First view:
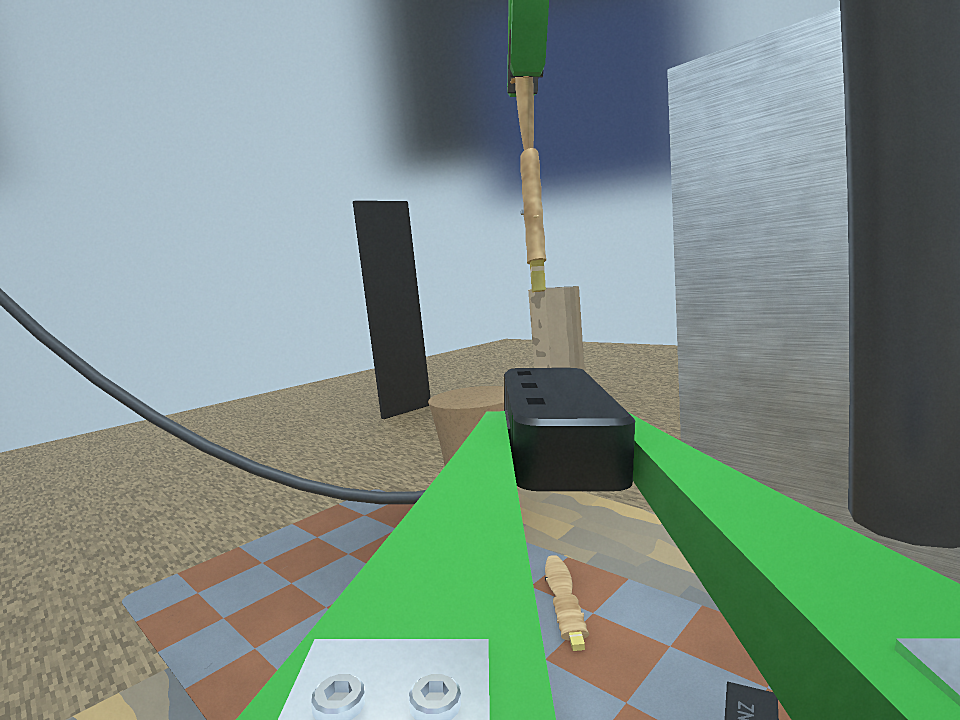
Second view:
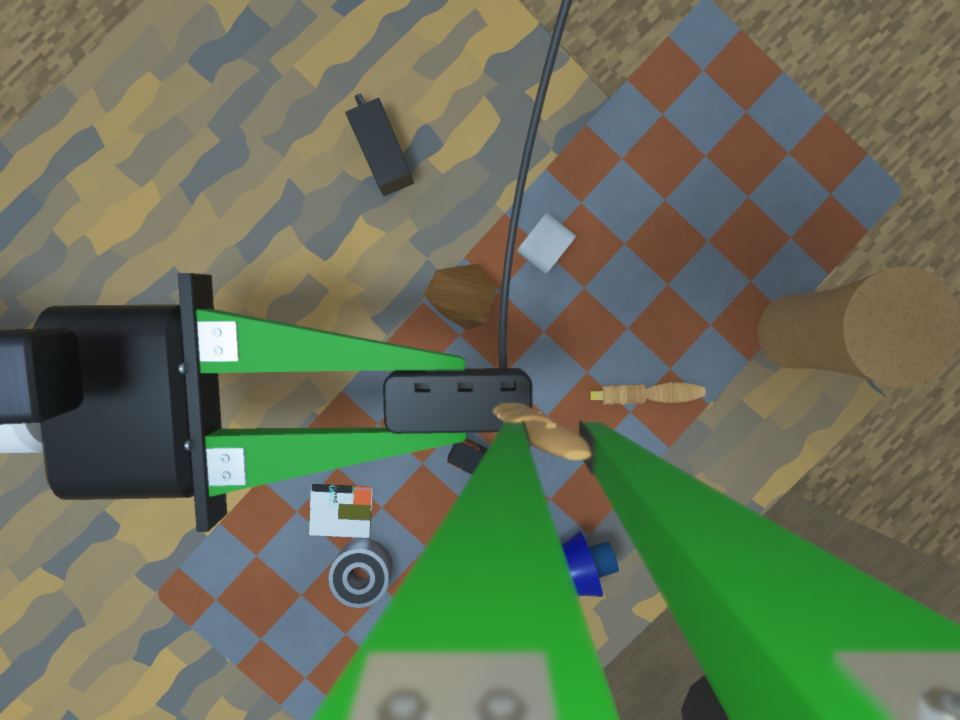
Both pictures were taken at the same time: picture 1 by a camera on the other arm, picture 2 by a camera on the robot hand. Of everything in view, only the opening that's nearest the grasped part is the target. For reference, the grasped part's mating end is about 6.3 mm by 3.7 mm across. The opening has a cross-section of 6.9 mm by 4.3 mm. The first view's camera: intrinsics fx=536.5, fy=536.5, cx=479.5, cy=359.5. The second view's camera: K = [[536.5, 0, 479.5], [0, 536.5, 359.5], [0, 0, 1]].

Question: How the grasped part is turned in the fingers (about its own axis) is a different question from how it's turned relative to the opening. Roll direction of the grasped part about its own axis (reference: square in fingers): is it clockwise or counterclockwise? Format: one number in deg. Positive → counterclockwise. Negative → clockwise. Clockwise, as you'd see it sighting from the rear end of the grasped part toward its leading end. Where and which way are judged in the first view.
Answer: 0
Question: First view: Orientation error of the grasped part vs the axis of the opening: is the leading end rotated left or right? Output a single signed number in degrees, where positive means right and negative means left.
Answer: +5
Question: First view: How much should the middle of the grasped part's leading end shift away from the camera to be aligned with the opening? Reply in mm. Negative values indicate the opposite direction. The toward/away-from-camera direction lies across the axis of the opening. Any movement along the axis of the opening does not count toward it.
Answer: +2.4
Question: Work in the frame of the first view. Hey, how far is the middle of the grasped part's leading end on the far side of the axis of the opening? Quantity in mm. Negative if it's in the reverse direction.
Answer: -2.4
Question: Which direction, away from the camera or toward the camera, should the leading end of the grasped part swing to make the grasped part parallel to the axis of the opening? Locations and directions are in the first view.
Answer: Away
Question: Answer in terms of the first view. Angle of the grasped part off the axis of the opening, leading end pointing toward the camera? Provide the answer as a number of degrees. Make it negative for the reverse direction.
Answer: +6
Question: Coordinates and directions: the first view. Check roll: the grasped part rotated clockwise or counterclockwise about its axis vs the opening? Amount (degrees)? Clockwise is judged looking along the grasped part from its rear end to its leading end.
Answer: 0°
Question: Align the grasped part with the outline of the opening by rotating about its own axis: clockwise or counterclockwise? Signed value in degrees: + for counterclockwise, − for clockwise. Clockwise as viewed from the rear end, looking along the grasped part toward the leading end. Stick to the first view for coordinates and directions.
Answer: 0
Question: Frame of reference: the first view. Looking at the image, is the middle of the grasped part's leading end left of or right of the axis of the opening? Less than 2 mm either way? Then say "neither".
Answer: Right
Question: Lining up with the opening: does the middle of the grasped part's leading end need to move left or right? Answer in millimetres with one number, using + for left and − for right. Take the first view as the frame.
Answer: +4.2
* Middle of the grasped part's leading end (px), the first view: [538, 291]
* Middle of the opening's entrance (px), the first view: [524, 373]
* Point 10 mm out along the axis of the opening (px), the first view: [524, 341]
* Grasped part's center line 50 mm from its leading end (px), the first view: [526, 122]
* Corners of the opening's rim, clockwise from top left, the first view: [516, 371], [530, 371], [532, 375], [518, 375]
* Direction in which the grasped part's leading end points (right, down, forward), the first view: [0.08, 1.00, 0.05]
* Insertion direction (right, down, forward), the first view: [0.01, 0.99, 0.16]
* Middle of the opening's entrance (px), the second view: [508, 386]
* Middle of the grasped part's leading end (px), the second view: [507, 407]
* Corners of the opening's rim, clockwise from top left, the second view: [500, 381], [515, 381], [515, 391], [500, 391]
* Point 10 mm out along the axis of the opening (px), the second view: [510, 390]
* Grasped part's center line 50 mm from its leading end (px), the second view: [539, 429]
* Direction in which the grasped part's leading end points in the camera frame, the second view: [-0.15, -0.05, 0.99]
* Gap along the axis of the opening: 25.7 mm
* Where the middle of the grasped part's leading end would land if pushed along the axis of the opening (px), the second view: [501, 395]
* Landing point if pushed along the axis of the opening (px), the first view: [537, 374]
